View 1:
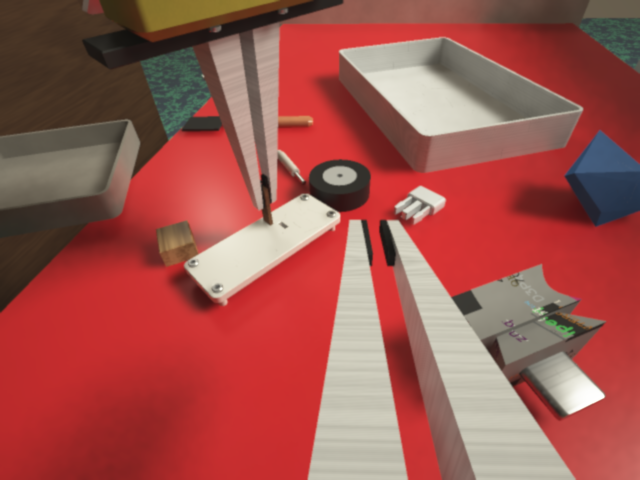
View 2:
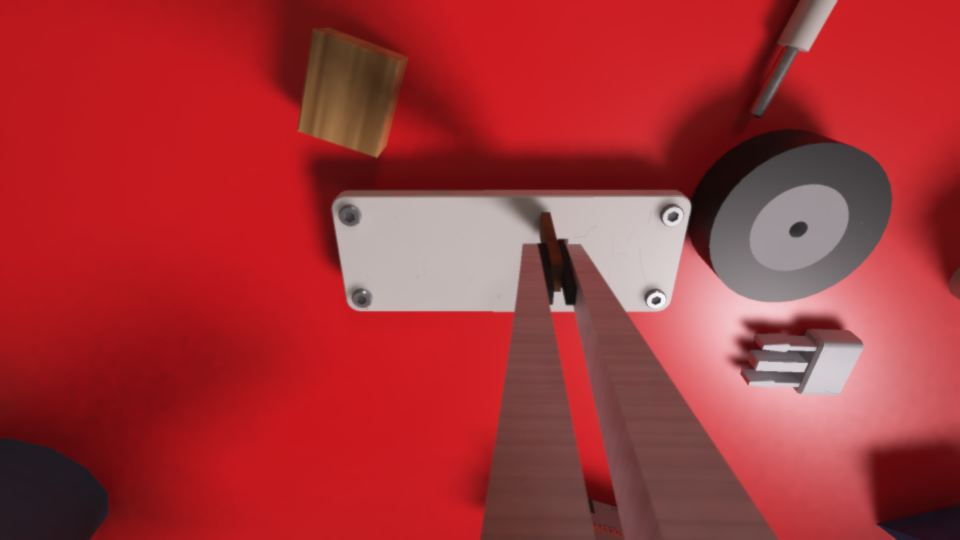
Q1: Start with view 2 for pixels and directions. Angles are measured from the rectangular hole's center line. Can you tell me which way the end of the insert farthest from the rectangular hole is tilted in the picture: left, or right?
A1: Left
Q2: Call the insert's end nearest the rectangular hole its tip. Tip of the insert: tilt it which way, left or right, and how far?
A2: 2° to the left
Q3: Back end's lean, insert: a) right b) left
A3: b
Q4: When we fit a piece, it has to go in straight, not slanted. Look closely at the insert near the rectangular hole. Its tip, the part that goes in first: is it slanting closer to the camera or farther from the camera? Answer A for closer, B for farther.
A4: A
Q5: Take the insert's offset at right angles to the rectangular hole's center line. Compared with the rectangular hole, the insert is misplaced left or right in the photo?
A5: Left
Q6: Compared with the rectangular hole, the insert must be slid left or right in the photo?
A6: Right
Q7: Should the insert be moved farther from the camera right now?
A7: Yes
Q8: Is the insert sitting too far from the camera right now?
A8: No
